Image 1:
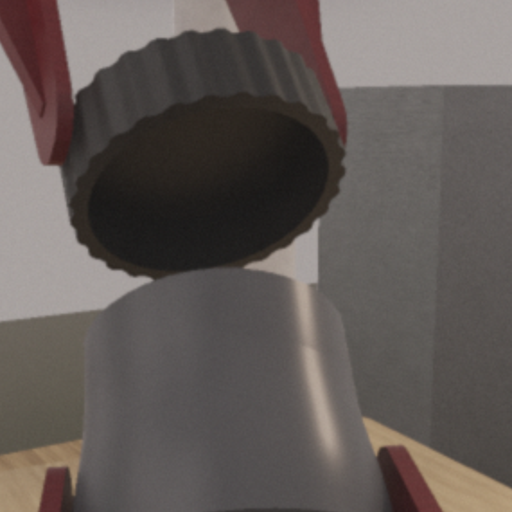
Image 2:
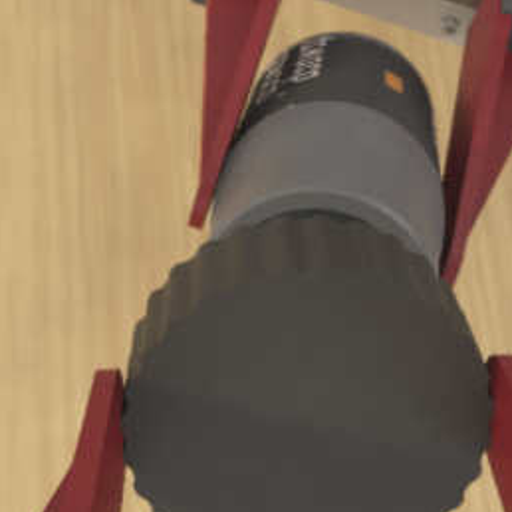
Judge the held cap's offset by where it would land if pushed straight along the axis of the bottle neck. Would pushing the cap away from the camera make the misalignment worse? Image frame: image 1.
No
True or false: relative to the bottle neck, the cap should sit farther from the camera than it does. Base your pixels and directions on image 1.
True
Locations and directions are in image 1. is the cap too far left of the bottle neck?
no
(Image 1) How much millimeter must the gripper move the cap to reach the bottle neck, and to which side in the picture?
1.5 mm to the left
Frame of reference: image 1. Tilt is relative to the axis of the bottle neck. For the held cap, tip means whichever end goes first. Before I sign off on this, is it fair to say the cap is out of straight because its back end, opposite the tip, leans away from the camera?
No
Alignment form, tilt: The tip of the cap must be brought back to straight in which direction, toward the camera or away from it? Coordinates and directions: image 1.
The tip must be brought back 2° toward the camera.
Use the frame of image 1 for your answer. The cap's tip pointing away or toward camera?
away
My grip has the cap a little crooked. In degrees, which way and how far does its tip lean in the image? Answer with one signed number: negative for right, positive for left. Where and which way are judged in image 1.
-8°
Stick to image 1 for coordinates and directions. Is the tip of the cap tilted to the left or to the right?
The tip is tilted to the right.
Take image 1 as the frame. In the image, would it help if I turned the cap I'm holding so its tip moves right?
No
